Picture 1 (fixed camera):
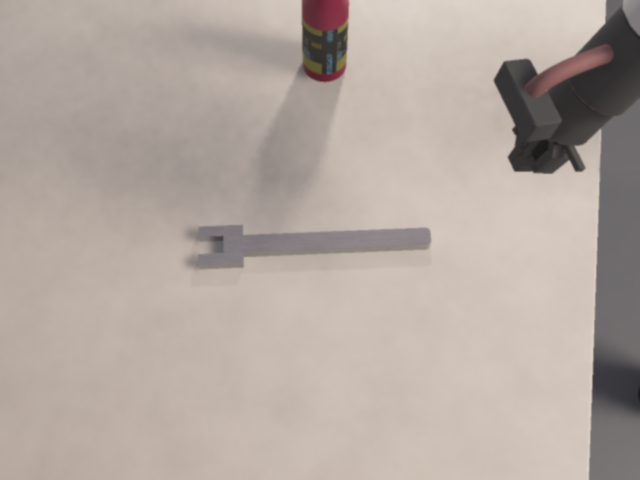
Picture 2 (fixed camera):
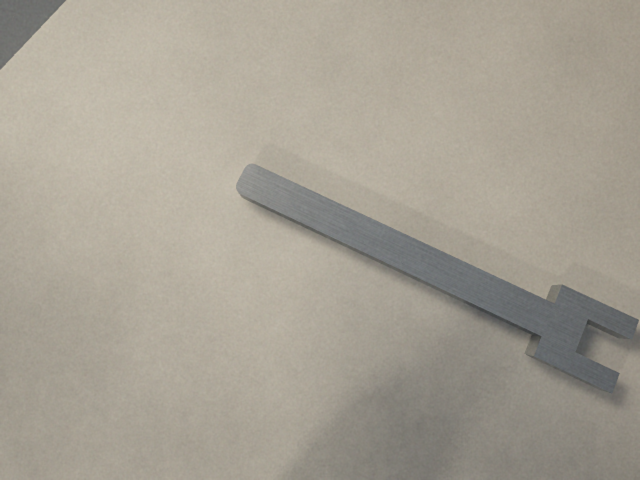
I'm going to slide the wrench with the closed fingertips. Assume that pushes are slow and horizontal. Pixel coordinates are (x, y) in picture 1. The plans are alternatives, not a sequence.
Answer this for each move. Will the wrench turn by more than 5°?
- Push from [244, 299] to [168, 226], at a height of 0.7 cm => Yes.
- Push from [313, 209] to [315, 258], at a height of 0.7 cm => Yes.
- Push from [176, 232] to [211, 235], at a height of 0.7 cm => No.
